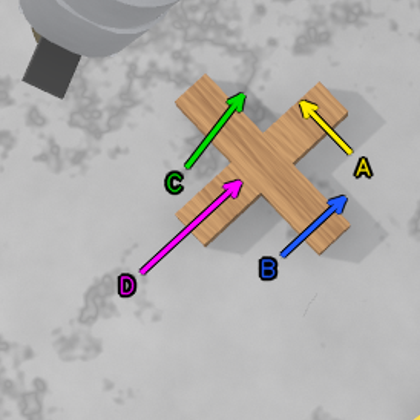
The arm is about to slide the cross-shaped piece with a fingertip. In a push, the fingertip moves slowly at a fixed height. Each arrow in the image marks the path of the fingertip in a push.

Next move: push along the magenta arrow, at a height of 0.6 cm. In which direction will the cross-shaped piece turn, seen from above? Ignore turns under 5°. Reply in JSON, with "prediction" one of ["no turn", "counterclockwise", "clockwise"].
{"prediction": "no turn"}
